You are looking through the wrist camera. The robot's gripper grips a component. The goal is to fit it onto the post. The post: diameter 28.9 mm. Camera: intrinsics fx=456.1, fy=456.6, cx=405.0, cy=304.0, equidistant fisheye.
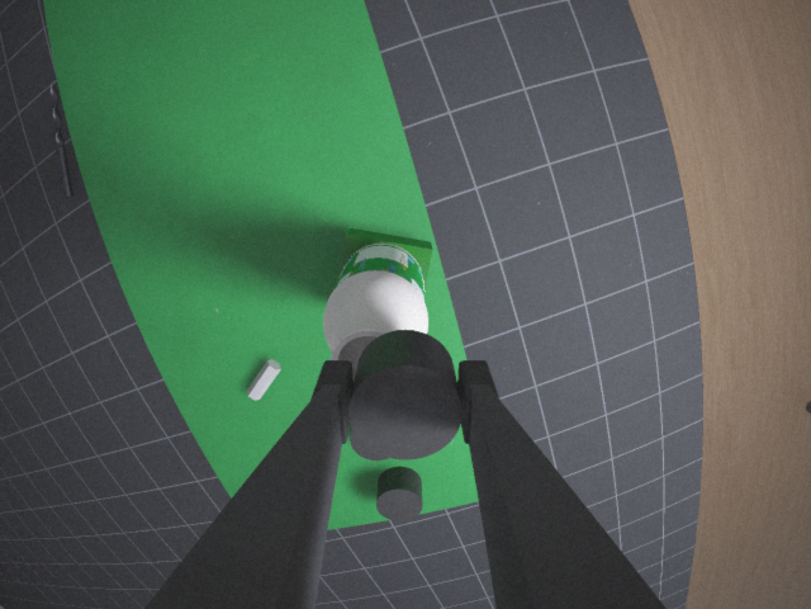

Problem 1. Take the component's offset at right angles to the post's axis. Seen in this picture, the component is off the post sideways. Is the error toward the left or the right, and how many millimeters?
Toward the right, 13.4 mm

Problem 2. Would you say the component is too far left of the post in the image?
No

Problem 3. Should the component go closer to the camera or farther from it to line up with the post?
Farther

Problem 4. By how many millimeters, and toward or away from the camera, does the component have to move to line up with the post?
1.8 mm away from the camera.
